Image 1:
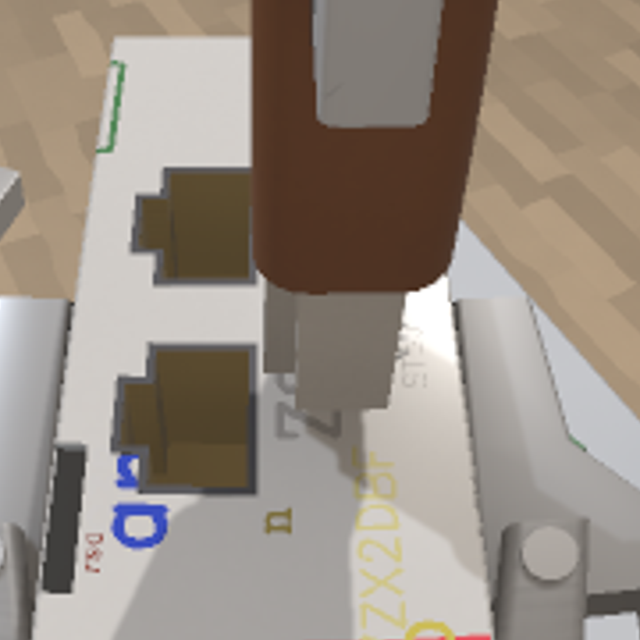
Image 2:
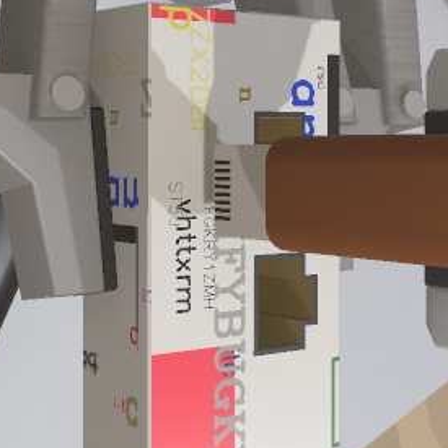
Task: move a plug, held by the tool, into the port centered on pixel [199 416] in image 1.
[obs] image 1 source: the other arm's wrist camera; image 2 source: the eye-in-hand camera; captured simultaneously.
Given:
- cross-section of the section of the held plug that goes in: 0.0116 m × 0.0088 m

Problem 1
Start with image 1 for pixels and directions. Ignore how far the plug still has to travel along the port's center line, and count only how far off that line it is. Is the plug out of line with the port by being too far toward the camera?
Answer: No
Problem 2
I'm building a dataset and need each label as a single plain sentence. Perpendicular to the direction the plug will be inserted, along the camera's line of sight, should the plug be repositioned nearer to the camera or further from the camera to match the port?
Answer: It should be repositioned nearer to the camera.
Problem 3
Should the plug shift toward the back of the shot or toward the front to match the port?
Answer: Toward the front
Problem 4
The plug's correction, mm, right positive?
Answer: -10.3 mm
